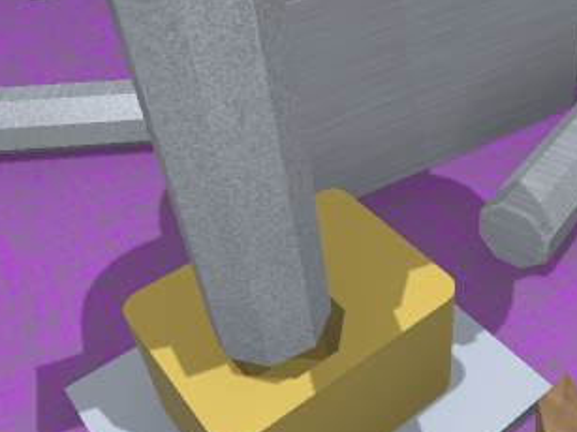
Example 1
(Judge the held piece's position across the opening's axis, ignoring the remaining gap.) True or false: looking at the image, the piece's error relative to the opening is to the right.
False
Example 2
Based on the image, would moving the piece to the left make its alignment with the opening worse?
Yes
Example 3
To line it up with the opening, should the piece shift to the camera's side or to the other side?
the other side
